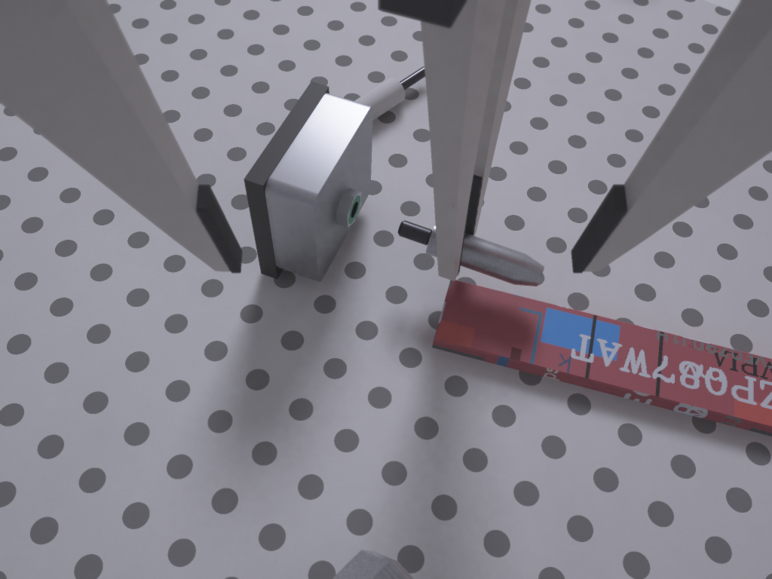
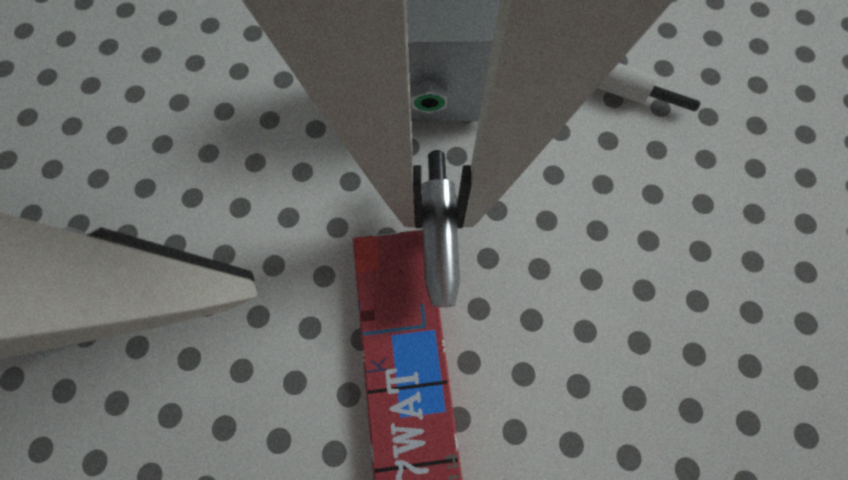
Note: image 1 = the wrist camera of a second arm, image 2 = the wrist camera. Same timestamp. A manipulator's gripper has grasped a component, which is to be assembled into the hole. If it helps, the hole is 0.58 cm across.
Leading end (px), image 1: [399, 227]
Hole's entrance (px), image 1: [354, 209]
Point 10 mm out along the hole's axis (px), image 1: [382, 219]
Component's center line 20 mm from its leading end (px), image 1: [457, 247]
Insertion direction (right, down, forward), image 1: [-0.93, -0.33, 0.17]
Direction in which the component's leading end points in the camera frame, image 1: [-0.93, -0.34, 0.13]
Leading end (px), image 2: [436, 152]
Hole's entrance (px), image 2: [429, 102]
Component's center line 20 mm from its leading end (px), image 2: [439, 213]
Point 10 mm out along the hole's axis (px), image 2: [430, 131]
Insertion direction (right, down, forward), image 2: [-0.02, -0.96, 0.29]
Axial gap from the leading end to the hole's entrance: 15 mm
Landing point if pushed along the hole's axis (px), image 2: [435, 109]
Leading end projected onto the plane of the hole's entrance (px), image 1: [356, 212]
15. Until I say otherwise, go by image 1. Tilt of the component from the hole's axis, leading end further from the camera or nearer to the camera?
Nearer
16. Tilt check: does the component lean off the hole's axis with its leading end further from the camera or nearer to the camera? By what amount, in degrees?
3° nearer
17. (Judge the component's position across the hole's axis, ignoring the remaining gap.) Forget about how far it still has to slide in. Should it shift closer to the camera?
Yes
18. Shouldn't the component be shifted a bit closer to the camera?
Yes
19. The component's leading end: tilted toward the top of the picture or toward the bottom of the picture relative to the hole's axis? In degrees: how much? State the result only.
1° up
